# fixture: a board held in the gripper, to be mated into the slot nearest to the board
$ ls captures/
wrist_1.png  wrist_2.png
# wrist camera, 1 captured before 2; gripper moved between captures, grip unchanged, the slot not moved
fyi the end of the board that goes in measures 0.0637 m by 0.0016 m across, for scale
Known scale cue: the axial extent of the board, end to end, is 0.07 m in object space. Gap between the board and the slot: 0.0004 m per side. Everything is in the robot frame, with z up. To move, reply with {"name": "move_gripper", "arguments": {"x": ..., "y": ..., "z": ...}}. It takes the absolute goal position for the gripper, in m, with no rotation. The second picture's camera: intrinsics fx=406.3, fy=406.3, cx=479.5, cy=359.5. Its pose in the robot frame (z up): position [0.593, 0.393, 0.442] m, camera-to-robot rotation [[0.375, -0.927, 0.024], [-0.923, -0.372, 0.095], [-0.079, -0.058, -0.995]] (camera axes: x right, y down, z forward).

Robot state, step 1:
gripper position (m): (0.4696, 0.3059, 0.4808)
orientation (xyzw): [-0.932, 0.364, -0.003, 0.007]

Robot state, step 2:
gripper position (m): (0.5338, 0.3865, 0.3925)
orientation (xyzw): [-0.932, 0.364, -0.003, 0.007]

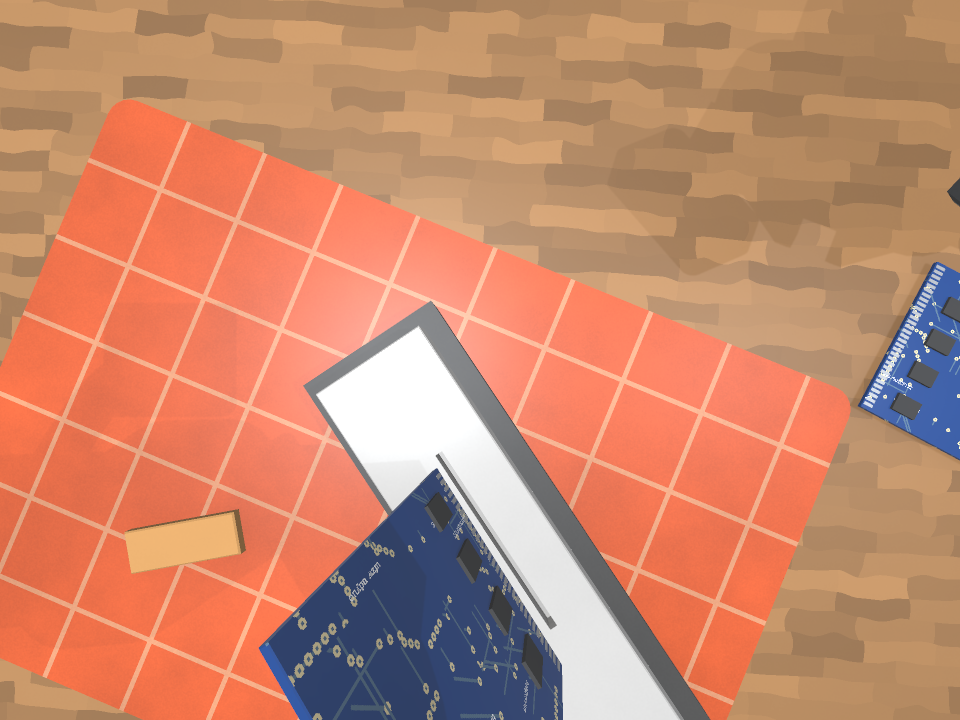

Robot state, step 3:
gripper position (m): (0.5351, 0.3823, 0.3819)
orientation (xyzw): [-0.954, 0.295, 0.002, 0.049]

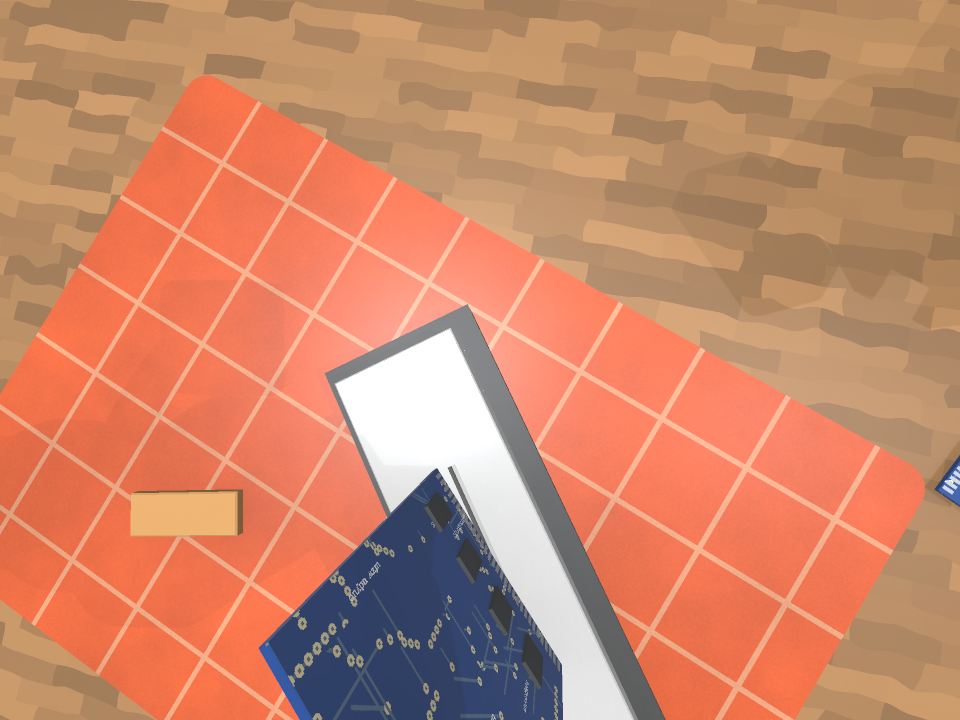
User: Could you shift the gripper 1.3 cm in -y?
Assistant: {"name": "move_gripper", "arguments": {"x": 0.5351, "y": 0.3693, "z": 0.3819}}
